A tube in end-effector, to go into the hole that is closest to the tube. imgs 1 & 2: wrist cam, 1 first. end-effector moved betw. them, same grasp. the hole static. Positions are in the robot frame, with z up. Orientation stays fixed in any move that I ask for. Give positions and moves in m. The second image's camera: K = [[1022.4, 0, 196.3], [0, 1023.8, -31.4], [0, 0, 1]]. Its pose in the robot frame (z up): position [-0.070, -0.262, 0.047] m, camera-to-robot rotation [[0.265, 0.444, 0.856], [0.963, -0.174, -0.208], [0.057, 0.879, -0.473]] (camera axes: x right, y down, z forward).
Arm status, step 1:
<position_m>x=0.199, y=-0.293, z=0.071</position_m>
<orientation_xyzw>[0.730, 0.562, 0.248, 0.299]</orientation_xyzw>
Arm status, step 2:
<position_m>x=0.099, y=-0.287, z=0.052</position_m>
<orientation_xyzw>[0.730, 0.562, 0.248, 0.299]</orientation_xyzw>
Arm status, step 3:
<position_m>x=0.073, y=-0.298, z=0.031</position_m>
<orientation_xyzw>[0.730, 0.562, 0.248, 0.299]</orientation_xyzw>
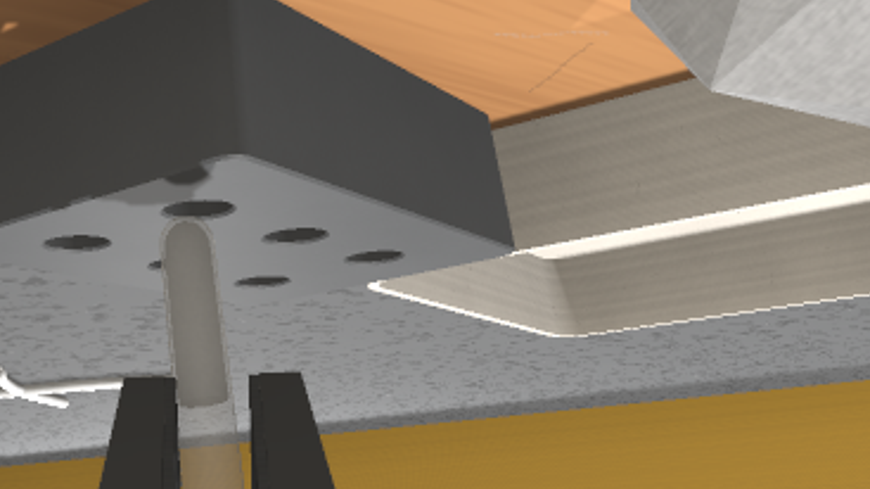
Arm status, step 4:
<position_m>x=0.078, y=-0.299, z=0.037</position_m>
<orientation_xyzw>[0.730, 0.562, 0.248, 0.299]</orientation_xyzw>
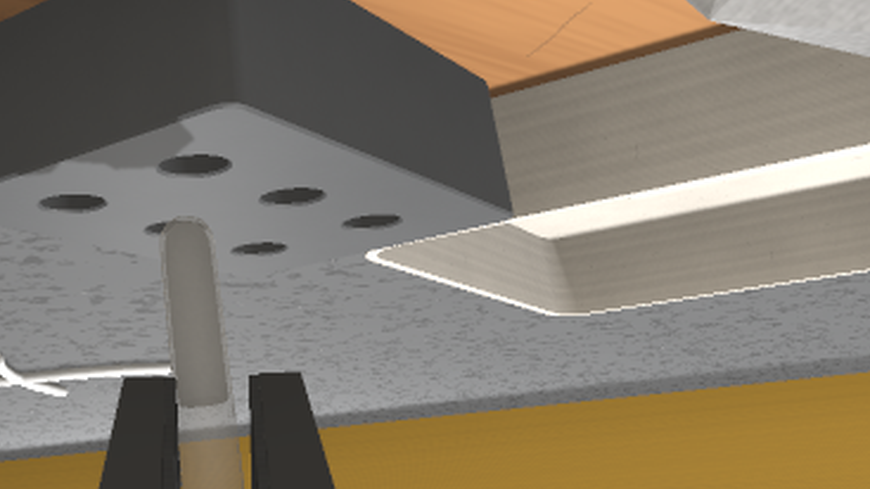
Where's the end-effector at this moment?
x=0.078, y=-0.299, z=0.037
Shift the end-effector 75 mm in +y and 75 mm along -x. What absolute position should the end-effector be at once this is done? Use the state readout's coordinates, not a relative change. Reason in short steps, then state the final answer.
Now at x=0.078, y=-0.299, z=0.037
Move by x=-0.075, y=0.075, z=0.000
x: 0.078 - 0.075 = 0.003
y: -0.299 + 0.075 = -0.224
z: 0.037 + 0.000 = 0.037
=> x=0.003, y=-0.224, z=0.037
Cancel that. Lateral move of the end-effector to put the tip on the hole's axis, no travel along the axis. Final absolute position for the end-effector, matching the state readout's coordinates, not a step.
x=0.082, y=-0.298, z=0.037
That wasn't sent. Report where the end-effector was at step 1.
x=0.199, y=-0.293, z=0.071
